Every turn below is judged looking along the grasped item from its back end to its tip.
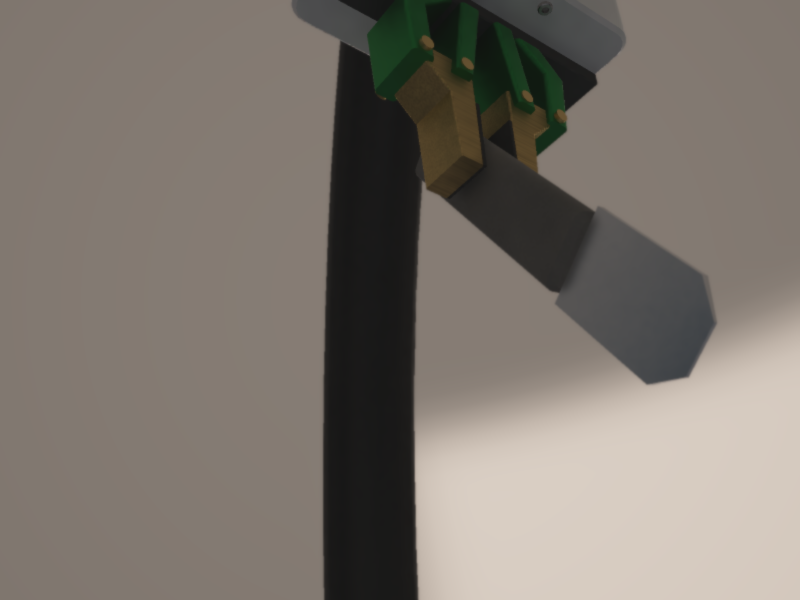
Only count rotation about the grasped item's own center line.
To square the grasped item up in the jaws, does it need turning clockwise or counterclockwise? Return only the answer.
Counterclockwise
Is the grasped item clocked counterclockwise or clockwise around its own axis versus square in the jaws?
Clockwise
